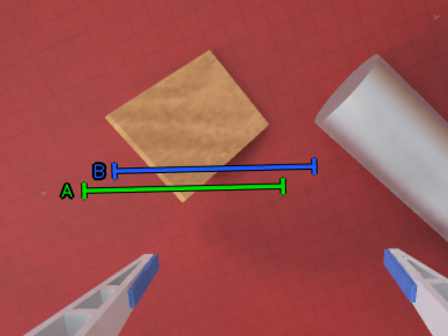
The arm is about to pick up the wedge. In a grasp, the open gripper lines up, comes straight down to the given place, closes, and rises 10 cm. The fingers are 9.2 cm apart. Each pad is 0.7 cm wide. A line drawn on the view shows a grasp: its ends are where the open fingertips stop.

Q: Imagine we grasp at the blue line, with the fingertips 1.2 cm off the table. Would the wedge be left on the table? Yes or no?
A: Yes
